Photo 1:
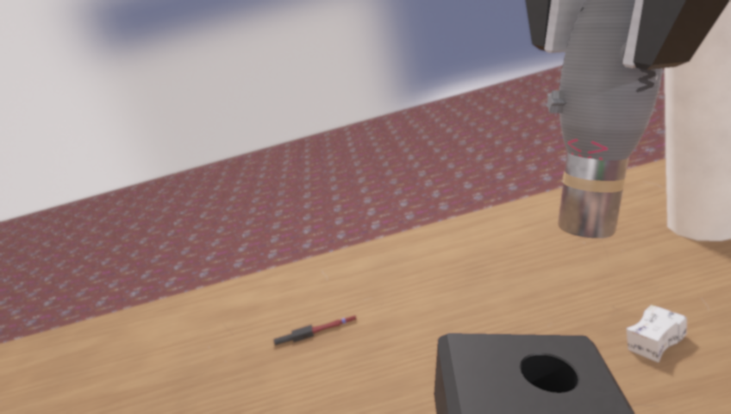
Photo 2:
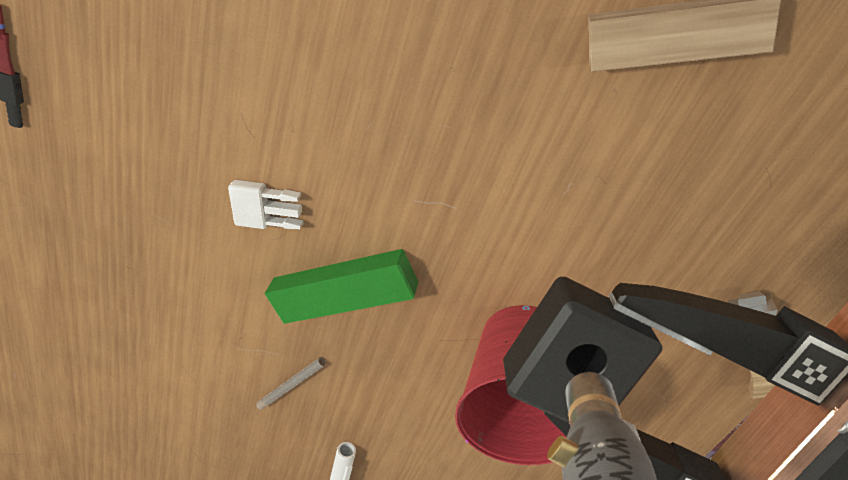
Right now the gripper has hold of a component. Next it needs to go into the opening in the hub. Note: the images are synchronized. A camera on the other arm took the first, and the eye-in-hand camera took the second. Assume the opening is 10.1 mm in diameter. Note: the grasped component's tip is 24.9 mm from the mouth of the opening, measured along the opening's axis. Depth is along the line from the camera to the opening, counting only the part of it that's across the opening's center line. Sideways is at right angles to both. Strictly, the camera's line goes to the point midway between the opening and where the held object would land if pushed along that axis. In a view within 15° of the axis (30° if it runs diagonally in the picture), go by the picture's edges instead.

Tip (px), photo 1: (585, 229)
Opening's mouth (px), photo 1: (549, 371)
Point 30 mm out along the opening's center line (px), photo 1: (576, 225)
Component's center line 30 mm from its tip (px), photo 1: (612, 56)
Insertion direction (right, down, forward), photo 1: [0.00, 0.91, 0.41]
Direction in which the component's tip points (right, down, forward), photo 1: [-0.01, 0.95, 0.31]
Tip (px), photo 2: (589, 391)
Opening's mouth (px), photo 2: (586, 361)
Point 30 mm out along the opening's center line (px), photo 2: (617, 444)
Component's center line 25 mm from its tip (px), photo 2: (607, 473)
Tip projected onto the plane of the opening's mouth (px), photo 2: (567, 330)
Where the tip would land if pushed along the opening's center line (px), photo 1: (564, 340)

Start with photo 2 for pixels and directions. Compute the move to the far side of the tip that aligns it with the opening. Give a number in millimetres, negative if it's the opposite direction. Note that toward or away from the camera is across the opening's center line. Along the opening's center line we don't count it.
11

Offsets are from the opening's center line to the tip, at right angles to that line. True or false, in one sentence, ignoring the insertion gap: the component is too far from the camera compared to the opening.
False, it is not too far from the camera.

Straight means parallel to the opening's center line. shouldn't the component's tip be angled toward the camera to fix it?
yes

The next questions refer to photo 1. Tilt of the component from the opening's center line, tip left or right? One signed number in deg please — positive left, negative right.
-2

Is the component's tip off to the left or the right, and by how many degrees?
The right, 2°

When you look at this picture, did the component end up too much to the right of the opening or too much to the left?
right

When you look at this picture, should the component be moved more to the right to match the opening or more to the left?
left

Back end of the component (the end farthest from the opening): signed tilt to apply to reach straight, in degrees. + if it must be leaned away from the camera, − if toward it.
-6°

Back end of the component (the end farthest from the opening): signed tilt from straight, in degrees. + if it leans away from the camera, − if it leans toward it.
6°
